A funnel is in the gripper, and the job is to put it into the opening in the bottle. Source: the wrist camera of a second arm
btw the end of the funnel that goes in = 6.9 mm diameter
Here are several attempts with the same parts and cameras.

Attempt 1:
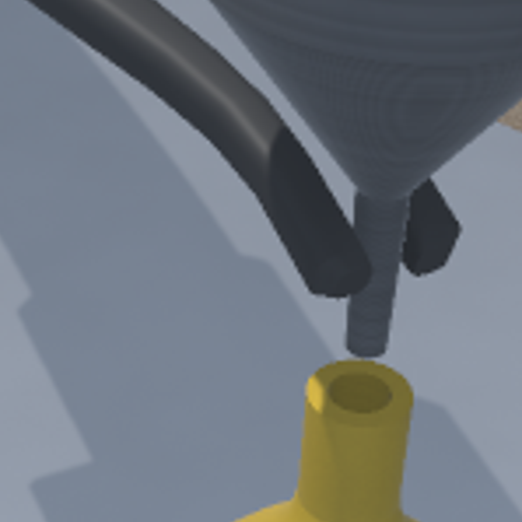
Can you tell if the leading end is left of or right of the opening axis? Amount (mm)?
Right, 0.1 mm
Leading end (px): (366, 345)
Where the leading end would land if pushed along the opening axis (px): (361, 390)

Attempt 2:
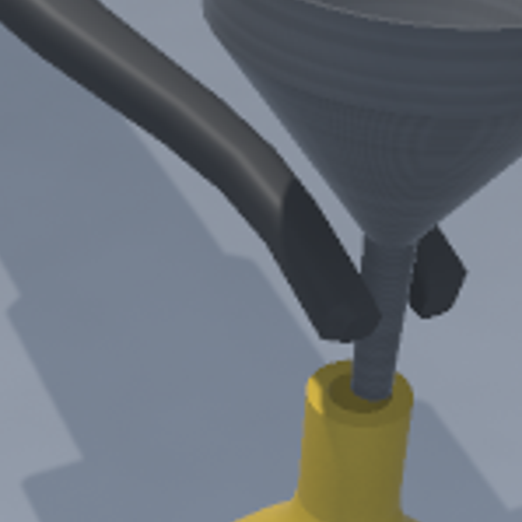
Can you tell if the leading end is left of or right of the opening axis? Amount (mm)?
Right, 1.4 mm
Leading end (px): (371, 387)
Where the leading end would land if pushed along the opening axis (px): (371, 389)

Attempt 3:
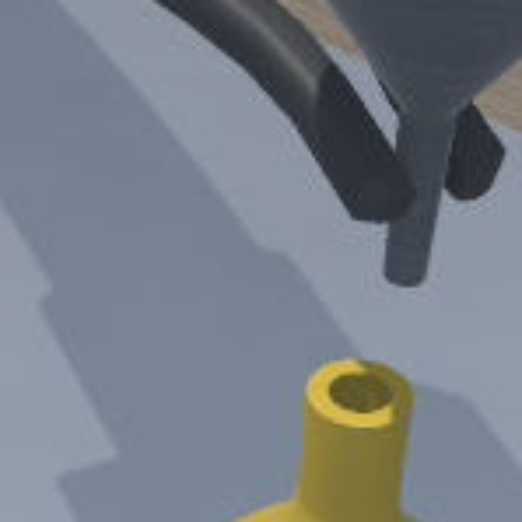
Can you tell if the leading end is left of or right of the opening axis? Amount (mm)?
Right, 3.9 mm
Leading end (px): (404, 274)
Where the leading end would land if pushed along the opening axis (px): (390, 388)

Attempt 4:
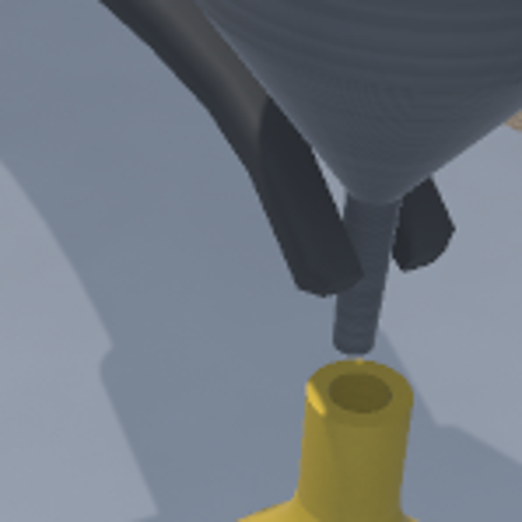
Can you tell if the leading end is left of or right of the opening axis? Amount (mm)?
Left, 1.6 mm
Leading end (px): (353, 341)
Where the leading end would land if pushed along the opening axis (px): (347, 396)
